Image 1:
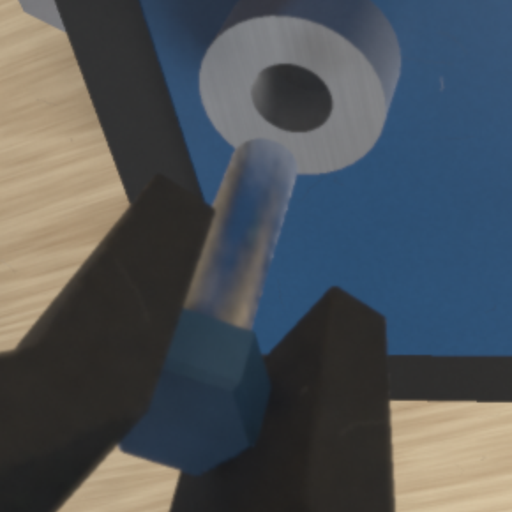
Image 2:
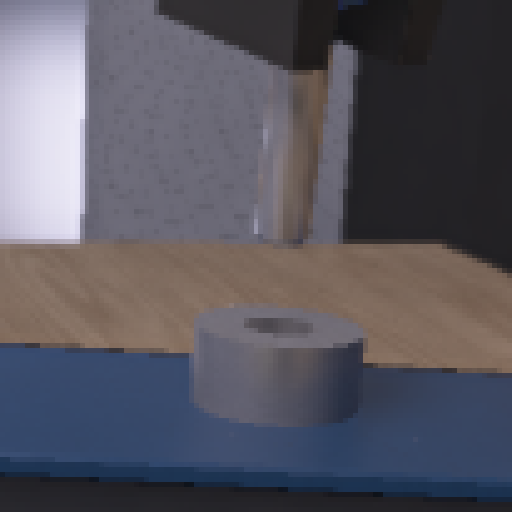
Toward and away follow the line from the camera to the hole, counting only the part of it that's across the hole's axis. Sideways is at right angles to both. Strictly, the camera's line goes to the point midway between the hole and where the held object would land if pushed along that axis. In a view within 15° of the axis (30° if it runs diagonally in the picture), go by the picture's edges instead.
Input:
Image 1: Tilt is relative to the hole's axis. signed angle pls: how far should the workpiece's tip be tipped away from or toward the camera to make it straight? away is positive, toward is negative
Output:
-5°
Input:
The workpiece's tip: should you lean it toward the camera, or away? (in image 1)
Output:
toward
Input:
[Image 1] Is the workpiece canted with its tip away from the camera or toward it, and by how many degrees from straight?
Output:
Tip away from the camera, 5°
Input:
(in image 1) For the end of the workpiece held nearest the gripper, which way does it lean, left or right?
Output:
right
